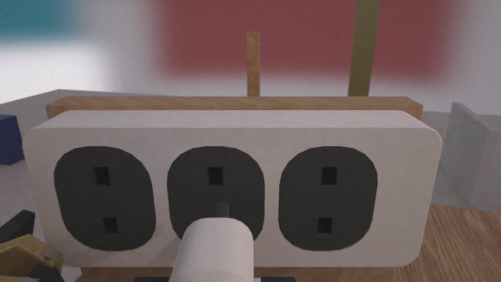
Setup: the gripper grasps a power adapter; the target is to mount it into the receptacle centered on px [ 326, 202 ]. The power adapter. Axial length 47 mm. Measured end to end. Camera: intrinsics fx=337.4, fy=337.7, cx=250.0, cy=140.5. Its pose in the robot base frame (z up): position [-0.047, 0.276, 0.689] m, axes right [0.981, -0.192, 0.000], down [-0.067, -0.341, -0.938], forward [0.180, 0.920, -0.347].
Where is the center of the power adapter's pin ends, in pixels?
(224, 234)

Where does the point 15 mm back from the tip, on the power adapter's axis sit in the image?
(221, 261)

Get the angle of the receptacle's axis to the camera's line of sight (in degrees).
33 deg

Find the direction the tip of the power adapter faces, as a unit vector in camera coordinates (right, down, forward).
[0.00, -0.35, 0.94]

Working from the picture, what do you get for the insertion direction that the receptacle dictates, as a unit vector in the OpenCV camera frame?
[0.00, -0.35, 0.94]

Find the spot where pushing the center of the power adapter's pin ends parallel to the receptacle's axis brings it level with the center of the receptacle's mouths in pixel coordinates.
(225, 224)

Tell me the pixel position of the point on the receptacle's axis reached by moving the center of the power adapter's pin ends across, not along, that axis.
(330, 211)

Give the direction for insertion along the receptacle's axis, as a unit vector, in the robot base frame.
[0.19, 0.98, 0.00]

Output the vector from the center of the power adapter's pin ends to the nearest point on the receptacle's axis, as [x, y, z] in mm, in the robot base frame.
[39.0, -7.6, 10.3]

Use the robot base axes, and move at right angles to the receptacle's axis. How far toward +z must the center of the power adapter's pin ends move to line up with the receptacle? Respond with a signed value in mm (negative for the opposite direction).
10

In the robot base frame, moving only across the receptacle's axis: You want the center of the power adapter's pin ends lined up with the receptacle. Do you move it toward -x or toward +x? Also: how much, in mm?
+x, 39 mm

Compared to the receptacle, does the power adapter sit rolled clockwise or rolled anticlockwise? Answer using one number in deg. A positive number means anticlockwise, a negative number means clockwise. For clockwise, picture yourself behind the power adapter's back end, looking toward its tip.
0

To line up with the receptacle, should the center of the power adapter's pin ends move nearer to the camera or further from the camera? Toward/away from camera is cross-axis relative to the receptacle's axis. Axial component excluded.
nearer

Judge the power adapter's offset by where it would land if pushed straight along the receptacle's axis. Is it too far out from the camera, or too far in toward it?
Too far out from the camera, 5 mm.

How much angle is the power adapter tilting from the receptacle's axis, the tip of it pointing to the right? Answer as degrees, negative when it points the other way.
0

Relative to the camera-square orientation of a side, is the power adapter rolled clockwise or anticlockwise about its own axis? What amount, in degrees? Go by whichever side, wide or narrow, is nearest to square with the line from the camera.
anticlockwise, 7 deg
